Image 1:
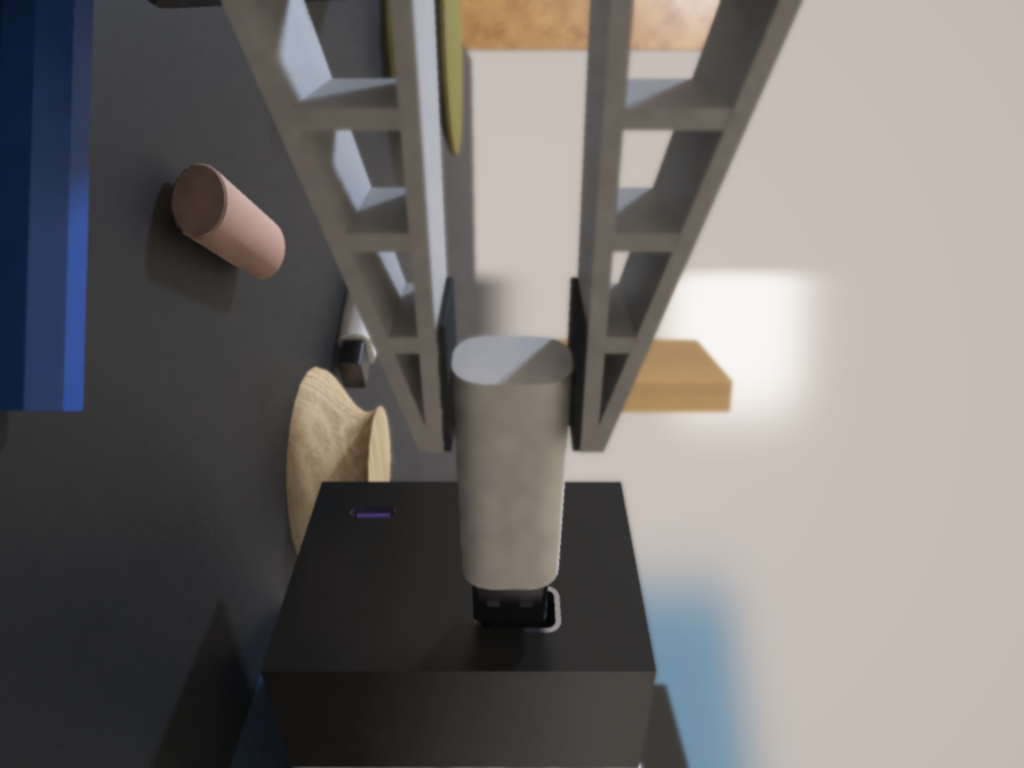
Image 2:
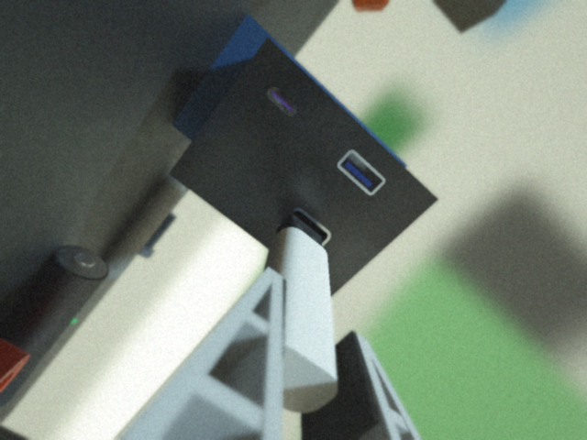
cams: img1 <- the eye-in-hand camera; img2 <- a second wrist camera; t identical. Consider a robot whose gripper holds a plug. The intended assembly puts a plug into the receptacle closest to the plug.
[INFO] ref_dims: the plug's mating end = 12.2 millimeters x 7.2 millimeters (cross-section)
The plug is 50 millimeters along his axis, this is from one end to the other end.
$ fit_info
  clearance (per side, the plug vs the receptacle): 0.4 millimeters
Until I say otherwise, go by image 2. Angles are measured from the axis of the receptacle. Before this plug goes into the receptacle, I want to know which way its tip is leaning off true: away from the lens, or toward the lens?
Toward the lens

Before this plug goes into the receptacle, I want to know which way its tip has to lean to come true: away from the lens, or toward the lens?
Away from the lens

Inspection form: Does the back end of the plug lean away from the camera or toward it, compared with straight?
The back end leans 2° away from the camera.

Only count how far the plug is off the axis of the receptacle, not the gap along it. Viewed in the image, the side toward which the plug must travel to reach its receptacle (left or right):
Right

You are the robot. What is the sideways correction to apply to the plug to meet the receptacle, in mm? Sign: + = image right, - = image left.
+1.6 mm

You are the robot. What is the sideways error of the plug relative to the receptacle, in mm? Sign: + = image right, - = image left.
-1.6 mm
